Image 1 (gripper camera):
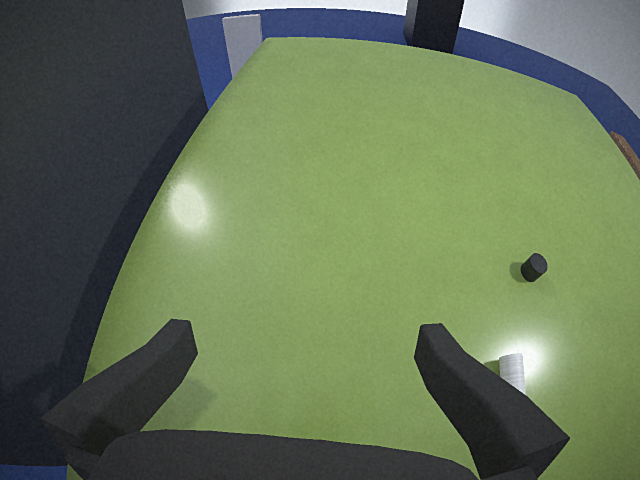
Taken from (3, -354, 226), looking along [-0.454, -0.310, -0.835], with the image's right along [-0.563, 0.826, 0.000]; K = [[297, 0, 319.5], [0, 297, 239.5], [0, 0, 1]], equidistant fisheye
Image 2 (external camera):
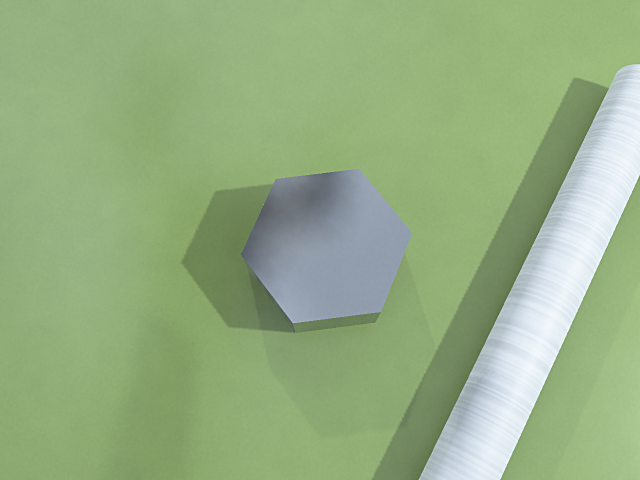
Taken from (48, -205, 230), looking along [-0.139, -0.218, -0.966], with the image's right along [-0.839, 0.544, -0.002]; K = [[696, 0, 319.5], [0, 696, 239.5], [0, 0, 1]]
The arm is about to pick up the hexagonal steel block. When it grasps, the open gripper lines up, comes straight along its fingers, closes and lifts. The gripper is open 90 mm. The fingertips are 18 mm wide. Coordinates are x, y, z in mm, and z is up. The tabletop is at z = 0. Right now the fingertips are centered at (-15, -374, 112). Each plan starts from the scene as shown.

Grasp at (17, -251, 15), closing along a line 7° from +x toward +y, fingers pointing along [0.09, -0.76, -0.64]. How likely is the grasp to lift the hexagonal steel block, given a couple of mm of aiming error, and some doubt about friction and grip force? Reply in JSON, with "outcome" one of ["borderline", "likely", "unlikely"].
{"outcome": "likely"}

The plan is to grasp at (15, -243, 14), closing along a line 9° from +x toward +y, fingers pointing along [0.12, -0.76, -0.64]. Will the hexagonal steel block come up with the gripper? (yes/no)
yes

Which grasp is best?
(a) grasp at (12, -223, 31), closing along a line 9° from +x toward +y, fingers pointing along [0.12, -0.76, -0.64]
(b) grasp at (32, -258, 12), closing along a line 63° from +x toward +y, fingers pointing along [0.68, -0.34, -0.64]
(b)

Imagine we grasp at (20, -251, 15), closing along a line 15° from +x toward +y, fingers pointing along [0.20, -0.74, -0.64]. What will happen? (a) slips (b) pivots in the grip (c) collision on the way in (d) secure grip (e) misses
d

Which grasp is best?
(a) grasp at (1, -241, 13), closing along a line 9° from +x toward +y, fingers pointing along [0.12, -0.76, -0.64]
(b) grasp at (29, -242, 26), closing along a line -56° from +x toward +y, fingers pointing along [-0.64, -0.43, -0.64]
(a)

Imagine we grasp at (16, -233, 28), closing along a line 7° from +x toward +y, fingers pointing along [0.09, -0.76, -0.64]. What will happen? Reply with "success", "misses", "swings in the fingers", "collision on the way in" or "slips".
slips
